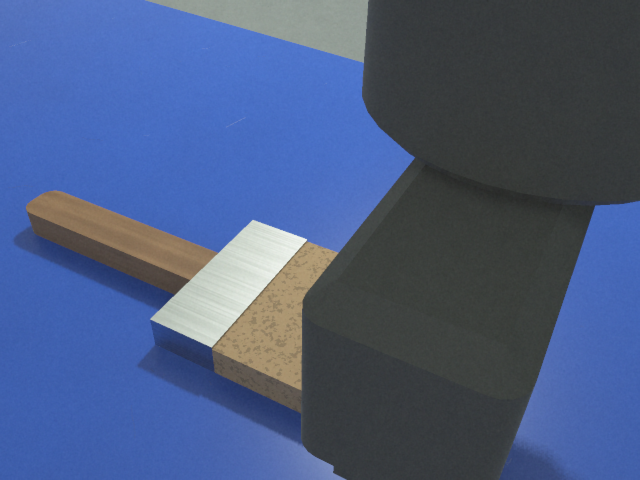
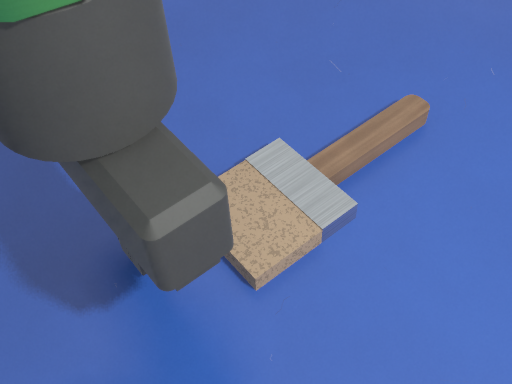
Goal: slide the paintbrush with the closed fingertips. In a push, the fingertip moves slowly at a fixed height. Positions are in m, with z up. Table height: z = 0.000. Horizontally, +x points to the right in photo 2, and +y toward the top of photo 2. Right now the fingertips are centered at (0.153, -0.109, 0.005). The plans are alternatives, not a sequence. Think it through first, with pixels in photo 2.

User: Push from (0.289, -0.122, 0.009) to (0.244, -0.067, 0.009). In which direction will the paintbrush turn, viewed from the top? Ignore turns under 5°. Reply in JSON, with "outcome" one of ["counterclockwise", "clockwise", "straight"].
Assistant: Center of mass: (303, 185)
Path: (408, 268) to (311, 186)
Looking along the push, its line passes 0.001 m right of the center of mass.
That leaves almost no lever to turn it.
Answer: {"outcome": "straight"}

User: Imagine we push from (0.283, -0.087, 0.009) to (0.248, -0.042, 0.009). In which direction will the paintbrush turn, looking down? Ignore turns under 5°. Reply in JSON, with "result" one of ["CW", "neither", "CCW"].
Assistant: Center of mass: (303, 185)
Path: (386, 212) to (314, 154)
Looking along the push, its line passes 0.019 m right of the center of mass.
Pushing on the right turns it counterclockwise.
Answer: {"result": "CCW"}

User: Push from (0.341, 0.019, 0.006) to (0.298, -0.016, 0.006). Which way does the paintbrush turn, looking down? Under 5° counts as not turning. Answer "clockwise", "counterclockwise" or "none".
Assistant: Center of mass: (303, 185)
Path: (451, 83) to (392, 123)
Looking along the push, its line passes 0.001 m right of the center of mass.
That leaves almost no lever to turn it.
Answer: none

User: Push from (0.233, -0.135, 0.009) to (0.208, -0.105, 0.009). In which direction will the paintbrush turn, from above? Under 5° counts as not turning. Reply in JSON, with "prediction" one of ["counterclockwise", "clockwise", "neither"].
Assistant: Center of mass: (303, 185)
Path: (296, 293) to (247, 244)
Looking along the push, its line passes 0.051 m left of the center of mass.
Pushing on the left turns it clockwise.
Answer: {"prediction": "clockwise"}
